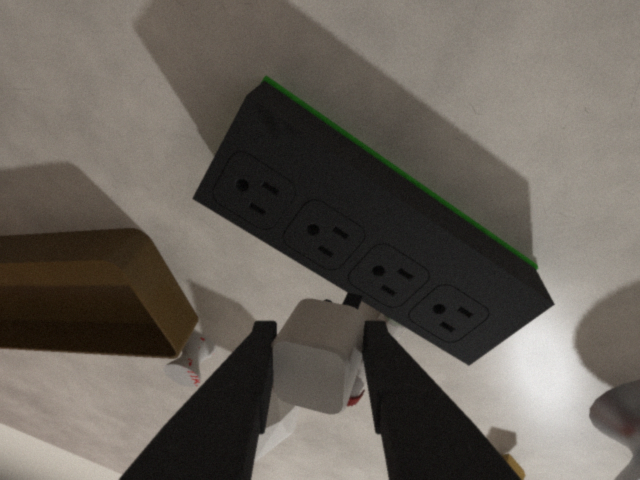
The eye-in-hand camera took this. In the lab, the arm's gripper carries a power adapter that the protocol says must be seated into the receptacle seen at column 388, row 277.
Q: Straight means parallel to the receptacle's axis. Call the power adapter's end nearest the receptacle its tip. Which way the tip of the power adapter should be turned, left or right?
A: It should be turned to the left.
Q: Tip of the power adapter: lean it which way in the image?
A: Left
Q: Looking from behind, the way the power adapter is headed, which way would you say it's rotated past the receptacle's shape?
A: Counterclockwise.
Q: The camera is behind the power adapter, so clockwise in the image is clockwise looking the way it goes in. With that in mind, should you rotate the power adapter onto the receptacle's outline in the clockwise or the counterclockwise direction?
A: Rotate it in the clockwise direction.
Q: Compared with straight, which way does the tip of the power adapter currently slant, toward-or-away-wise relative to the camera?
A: Away from the camera
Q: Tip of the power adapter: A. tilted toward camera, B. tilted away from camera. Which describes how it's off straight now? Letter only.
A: B
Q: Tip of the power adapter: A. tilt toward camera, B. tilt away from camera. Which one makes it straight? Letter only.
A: A
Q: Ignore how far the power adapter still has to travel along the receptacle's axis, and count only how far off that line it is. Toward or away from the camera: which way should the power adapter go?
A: Away from the camera
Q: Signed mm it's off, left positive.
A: 19.5 mm
